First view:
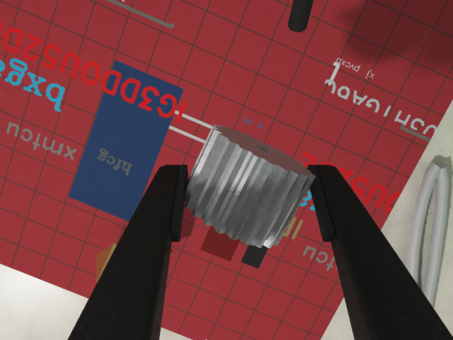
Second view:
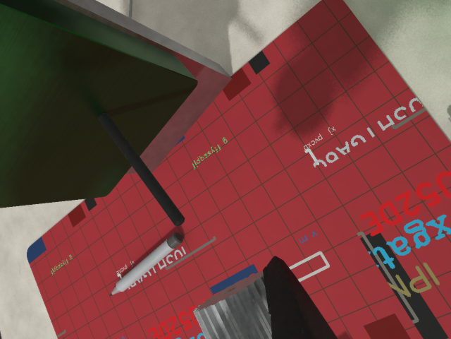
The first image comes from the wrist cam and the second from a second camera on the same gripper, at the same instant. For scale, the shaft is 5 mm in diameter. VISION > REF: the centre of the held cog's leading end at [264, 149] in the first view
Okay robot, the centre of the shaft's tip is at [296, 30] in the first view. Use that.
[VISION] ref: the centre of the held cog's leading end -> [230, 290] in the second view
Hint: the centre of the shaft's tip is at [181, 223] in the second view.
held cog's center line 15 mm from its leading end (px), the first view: [241, 194]
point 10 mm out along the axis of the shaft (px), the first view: [286, 69]
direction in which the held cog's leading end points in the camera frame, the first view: [0.43, -0.87, -0.23]
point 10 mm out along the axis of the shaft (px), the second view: [195, 243]
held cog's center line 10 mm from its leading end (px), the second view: [243, 314]
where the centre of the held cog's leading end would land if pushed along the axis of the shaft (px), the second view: [182, 223]
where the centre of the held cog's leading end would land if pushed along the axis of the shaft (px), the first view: [292, 31]
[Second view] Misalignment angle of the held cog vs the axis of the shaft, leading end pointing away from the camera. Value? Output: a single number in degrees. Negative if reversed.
-9
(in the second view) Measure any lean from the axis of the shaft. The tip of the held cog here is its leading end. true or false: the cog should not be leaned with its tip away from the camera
false
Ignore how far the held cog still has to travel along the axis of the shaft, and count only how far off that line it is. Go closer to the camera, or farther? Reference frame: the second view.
Closer.
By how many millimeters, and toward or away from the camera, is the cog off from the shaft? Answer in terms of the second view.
1.7 mm away from the camera.
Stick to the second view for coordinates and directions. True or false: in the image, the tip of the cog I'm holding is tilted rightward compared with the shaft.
True
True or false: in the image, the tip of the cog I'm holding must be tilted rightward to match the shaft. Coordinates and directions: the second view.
False
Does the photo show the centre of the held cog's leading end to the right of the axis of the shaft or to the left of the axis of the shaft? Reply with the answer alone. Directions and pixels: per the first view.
left
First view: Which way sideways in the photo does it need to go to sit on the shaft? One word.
right
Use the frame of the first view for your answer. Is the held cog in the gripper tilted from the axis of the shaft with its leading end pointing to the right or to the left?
right
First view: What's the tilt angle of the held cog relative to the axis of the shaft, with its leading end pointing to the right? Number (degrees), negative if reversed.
+13
